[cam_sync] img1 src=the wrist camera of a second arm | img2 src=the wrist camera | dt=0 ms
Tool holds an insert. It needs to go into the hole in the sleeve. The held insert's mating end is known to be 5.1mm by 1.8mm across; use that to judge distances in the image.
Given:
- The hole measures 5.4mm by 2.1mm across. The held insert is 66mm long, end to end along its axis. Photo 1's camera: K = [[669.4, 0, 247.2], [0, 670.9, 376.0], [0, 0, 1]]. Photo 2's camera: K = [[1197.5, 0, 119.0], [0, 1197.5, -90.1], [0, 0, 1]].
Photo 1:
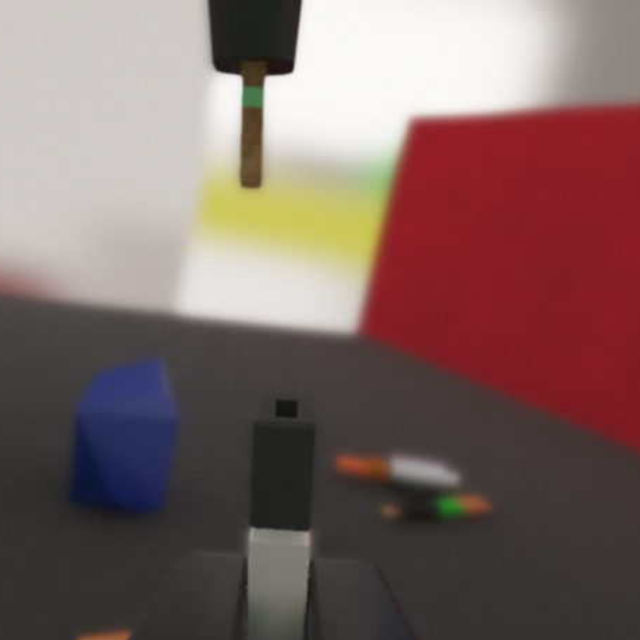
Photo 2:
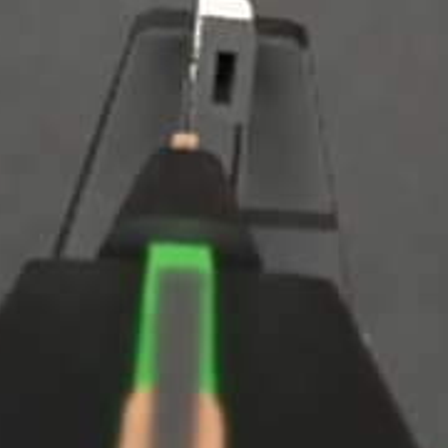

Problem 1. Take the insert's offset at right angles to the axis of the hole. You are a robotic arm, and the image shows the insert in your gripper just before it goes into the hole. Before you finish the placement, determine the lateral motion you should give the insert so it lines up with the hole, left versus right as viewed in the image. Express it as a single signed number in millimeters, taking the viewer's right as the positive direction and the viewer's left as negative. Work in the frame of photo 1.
+3.7 mm
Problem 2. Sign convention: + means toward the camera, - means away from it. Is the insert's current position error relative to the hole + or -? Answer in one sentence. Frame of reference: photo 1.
The error is +.
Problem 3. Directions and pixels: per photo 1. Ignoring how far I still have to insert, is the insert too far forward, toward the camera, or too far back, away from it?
It's too far forward.
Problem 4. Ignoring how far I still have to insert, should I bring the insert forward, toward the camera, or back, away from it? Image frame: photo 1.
I should bring it back.
